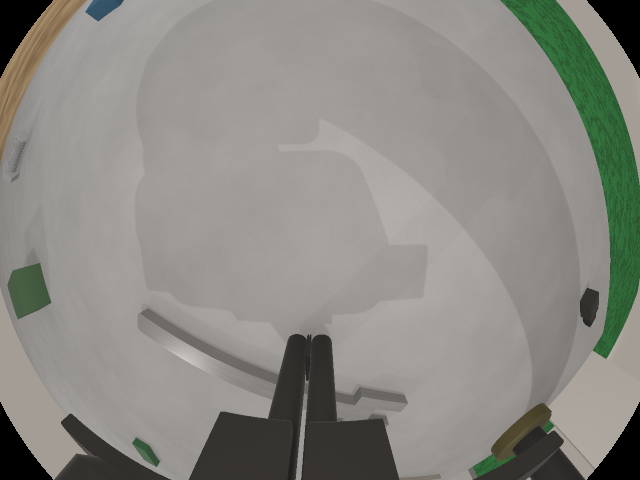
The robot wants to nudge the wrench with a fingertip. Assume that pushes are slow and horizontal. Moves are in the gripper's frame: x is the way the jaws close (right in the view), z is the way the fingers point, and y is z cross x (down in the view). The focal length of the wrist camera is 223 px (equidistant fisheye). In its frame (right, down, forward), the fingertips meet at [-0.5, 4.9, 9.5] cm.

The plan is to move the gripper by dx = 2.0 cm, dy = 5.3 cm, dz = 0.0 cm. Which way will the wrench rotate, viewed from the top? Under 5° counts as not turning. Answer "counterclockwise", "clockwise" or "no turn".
clockwise

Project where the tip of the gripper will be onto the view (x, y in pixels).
[347, 414]
